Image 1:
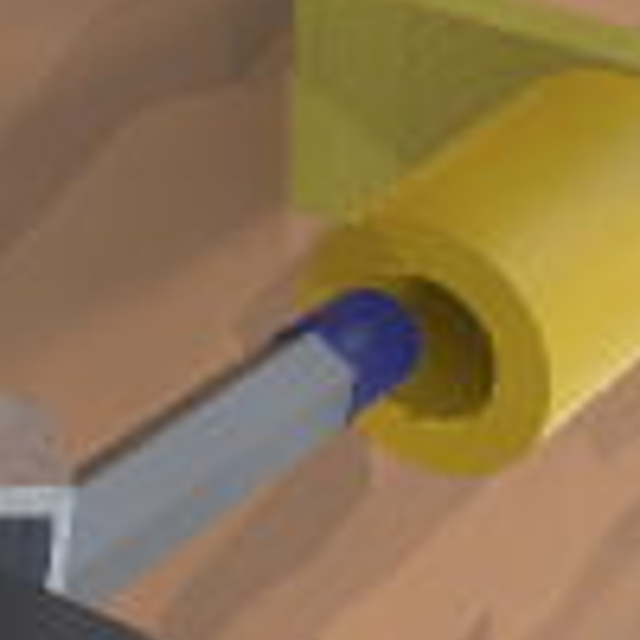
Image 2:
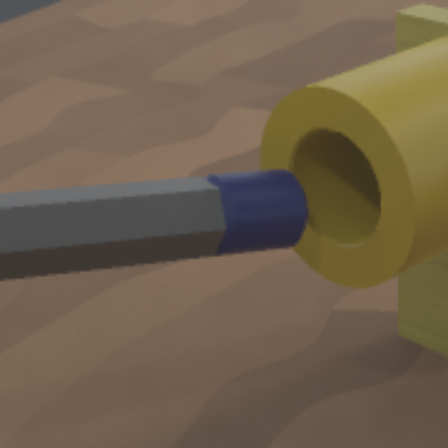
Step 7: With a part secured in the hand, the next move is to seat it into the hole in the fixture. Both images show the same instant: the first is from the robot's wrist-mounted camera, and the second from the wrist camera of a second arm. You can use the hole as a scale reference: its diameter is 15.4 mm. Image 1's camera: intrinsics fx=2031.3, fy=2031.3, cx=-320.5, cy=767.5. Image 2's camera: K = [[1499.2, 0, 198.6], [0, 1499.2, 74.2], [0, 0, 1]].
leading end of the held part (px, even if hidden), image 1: (370, 338)
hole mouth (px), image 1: (420, 350)
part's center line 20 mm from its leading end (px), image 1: (260, 415)
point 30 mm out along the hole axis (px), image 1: (203, 521)
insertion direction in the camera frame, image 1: [0.75, -0.57, 0.33]
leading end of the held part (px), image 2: (291, 207)
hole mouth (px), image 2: (333, 188)
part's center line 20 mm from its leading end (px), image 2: (151, 221)
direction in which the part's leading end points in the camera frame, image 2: [0.88, -0.04, 0.47]
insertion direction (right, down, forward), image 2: [0.74, -0.24, 0.63]
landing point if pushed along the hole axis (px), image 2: (315, 197)
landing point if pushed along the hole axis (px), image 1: (402, 313)

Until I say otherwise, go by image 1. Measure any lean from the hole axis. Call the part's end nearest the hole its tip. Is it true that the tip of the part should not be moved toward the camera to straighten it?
No

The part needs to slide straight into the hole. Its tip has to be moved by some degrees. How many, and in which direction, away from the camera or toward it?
17 degrees, toward the camera.

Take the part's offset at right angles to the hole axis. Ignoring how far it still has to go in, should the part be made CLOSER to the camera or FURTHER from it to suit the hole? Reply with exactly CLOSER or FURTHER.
FURTHER

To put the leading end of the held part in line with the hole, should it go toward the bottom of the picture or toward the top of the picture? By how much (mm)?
3.7 mm down

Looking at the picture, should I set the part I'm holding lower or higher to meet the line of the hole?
lower

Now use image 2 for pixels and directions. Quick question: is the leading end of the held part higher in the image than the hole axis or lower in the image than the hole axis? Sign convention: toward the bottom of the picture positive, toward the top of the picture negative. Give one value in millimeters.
0.1

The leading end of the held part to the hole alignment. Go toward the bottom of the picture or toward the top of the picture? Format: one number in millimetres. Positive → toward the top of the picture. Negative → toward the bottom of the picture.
0.1
